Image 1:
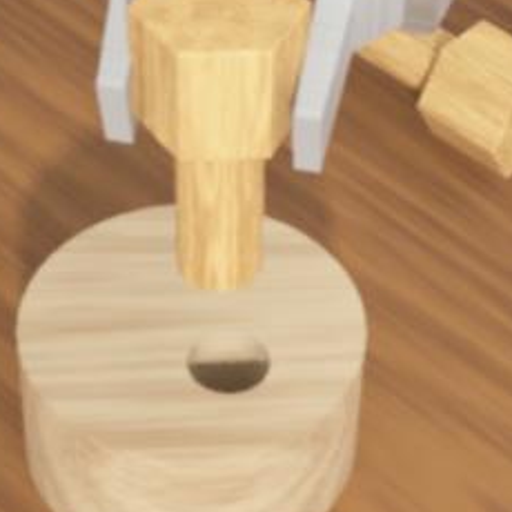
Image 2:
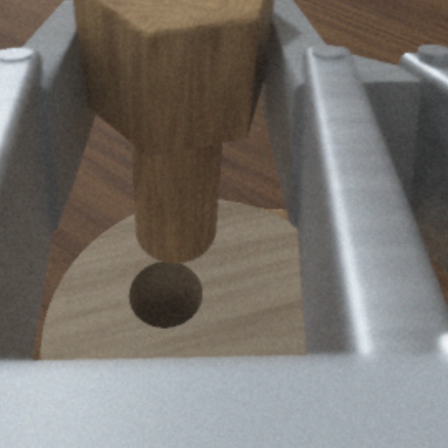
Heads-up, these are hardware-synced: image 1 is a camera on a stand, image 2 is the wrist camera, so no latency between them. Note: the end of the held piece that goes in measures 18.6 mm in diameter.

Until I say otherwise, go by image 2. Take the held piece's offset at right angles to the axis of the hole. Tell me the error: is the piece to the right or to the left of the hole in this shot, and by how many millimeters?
To the right, 2.8 millimeters
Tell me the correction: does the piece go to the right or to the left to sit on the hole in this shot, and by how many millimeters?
To the left, 2.8 millimeters
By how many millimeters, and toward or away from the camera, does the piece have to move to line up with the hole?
2.2 mm away from the camera.
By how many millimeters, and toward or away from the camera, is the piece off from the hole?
2.2 mm toward the camera.
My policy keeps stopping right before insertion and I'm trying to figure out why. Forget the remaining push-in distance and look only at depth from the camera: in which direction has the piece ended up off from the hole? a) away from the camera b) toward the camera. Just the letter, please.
b
